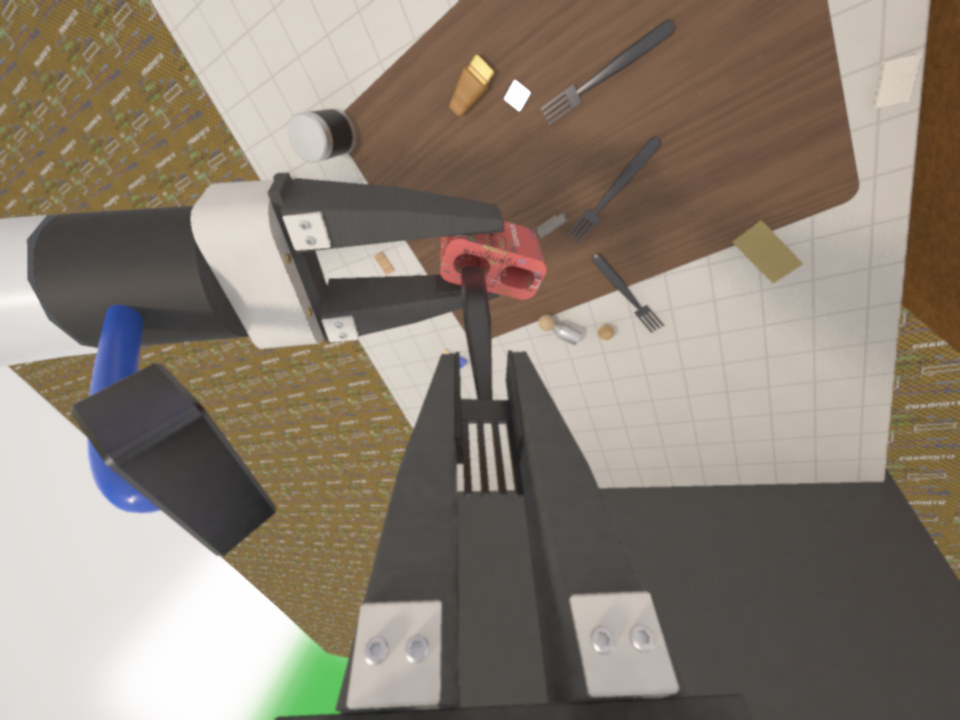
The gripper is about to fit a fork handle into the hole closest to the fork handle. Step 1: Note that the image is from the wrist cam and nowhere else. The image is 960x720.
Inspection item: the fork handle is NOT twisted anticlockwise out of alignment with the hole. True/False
False

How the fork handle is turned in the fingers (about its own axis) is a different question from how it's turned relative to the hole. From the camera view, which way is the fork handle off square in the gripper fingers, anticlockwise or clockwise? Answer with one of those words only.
clockwise
